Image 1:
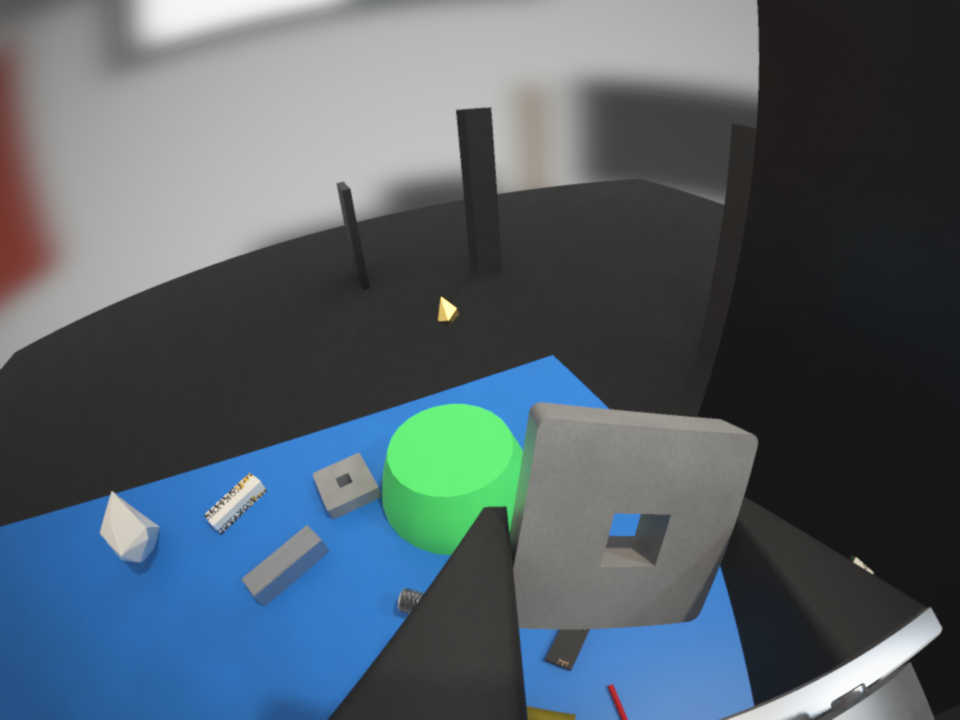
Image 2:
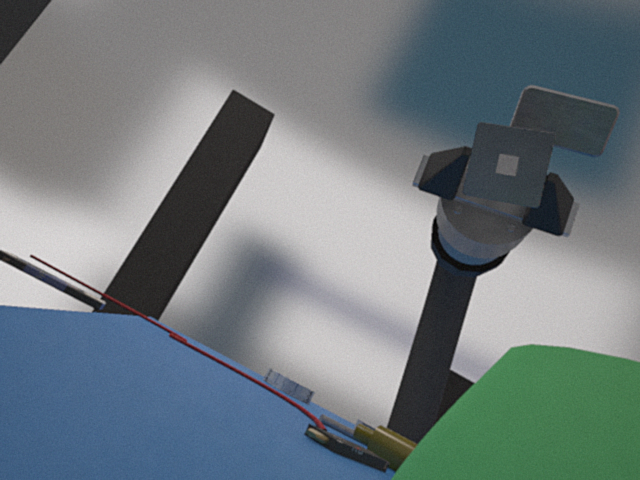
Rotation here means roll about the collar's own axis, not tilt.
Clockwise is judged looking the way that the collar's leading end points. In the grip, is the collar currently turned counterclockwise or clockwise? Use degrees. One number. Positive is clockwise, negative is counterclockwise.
+8
